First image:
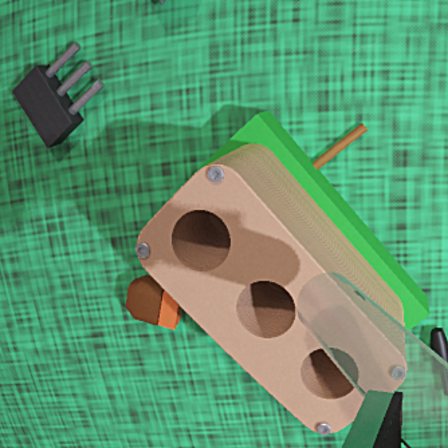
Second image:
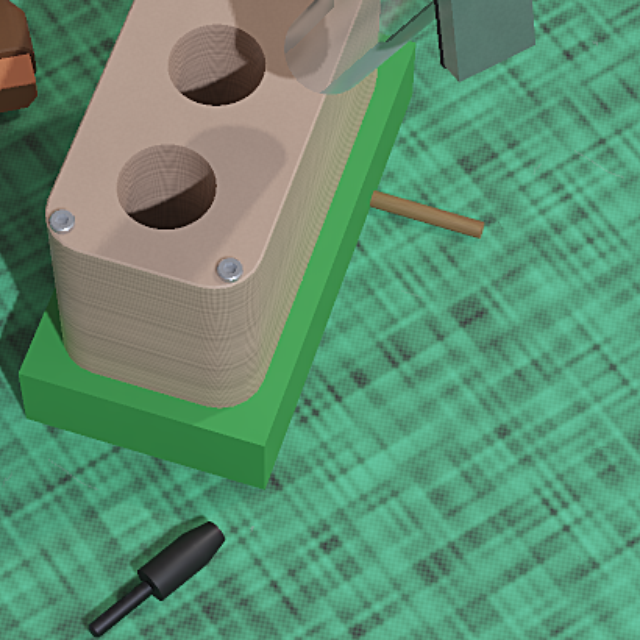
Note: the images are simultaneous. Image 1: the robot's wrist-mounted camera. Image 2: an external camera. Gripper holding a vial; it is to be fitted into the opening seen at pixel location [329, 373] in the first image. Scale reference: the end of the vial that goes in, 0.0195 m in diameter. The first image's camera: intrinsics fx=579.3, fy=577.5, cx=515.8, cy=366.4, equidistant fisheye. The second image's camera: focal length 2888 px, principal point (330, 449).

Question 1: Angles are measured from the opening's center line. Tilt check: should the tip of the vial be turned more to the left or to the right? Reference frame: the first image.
right
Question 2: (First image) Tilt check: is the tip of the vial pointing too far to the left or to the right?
left
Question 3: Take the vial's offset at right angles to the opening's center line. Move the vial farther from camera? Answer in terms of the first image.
Yes
